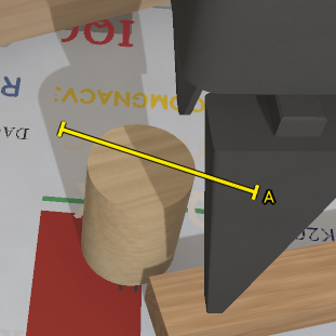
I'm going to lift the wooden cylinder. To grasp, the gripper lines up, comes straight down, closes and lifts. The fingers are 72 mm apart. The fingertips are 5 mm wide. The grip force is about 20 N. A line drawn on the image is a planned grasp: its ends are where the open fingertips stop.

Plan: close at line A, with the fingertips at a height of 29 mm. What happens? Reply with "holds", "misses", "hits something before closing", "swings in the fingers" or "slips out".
slips out
